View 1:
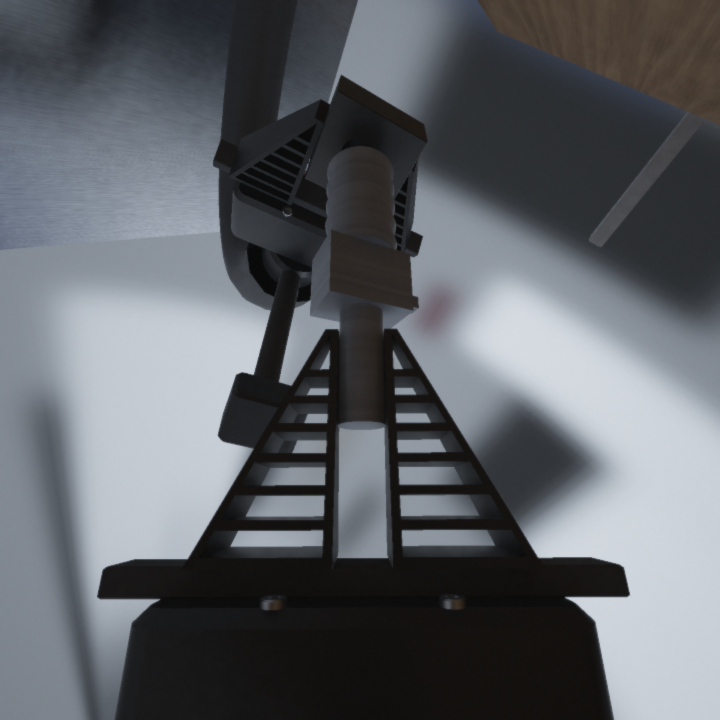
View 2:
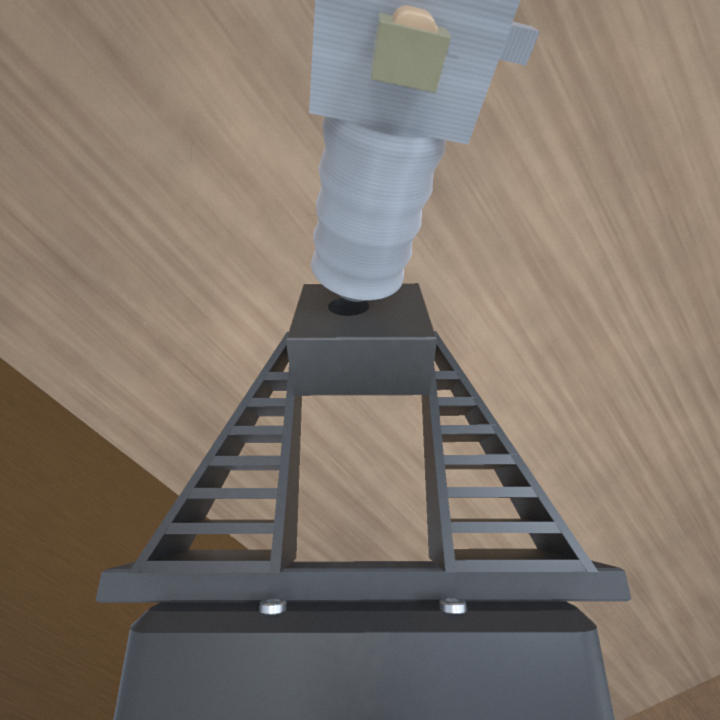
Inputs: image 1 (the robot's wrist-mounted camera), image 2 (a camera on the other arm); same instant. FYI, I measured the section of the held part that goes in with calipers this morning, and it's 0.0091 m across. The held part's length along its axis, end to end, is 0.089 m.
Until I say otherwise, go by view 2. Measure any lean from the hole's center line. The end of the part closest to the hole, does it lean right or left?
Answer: It leans left.

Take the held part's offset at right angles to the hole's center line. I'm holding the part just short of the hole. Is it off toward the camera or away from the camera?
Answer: It's off away from the camera.

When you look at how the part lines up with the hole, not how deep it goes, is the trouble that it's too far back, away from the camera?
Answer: Yes

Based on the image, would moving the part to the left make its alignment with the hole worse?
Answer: No

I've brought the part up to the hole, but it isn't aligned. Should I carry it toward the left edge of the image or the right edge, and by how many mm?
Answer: The left edge, 1.4 mm

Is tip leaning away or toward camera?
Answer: away
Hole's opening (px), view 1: (356, 155)
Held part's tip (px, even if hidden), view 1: (360, 160)
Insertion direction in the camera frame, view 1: [0.03, -0.78, 0.63]
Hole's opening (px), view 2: (348, 306)
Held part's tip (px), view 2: (353, 289)
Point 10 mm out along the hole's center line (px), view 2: (347, 267)
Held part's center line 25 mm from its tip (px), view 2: (373, 190)
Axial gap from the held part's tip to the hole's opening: 4.2 mm
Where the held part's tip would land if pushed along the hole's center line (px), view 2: (354, 304)
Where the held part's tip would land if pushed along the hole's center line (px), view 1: (360, 155)
